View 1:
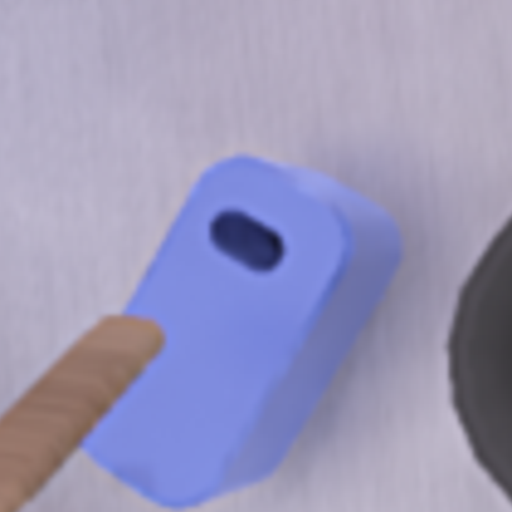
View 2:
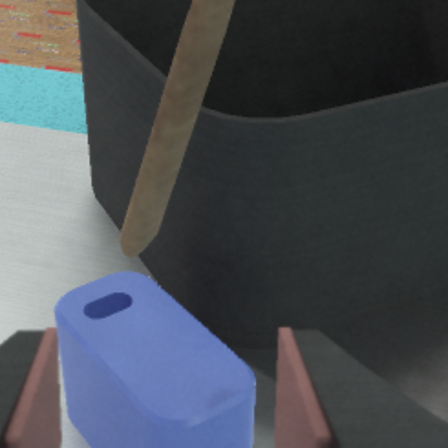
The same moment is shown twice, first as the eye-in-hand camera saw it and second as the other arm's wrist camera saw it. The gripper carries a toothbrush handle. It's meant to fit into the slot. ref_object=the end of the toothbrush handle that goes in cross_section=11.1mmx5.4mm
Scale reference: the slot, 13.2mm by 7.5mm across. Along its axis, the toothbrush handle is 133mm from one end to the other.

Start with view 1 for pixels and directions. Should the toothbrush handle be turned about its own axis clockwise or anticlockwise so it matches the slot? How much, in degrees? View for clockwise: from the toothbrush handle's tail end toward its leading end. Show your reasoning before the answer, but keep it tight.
Across its leading end, its midline runs from (116, 324) to (159, 329)
Matched to the slot, that would run from (118, 315) to (157, 337)
So it's rolled about 24° anticlockwise
=> 24° clockwise
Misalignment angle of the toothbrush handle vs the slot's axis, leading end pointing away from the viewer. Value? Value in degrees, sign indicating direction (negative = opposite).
2
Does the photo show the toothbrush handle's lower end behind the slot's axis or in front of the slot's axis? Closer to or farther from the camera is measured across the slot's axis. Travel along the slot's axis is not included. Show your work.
View 1: leading end at (137, 326), slot at (246, 240)
View 2: leading end at (134, 249), slot at (108, 305)
Let g be the gap along the axis, d the offset away from view 1's camera, and s the offset downward in view 1
s ≈ 13.1 mm
In view 1 it looks 14.7 mm out along the axis: 0.29 g + 0.95 d - 0.08 s = 14.7
In view 2 it looks 11.9 mm out along the axis: 0.79 g - 0.53 d - 0.32 s = 11.9
Solving: g = 26.1 mm, d = 8.6 mm
=> behind
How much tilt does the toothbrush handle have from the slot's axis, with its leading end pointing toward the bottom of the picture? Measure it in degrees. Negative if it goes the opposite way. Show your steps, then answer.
Leading end at (137, 326)
30 mm back along its center line: (69, 399)
If it were straight, that would be at (57, 332)
The difference has a component of 67.7 px toward the bottom of the picture
At about 7.59 px/mm, that's 67.7 / 7.59 = 8.9 mm
Its tail end leans asin(8.9 / 30) = 17° that way, so its leading end points toward the top of the picture
=> -17
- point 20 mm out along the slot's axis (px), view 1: (206, 237)
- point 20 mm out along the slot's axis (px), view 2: (102, 239)
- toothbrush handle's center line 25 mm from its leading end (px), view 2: (163, 158)
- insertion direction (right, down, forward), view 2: [0.02, 0.81, 0.59]
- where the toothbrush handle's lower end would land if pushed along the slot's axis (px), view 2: (139, 339)
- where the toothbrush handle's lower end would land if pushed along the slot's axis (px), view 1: (195, 322)
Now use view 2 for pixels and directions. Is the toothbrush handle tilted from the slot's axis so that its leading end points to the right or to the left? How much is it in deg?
16° left
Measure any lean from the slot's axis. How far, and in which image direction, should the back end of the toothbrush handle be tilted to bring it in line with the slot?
16° to the left
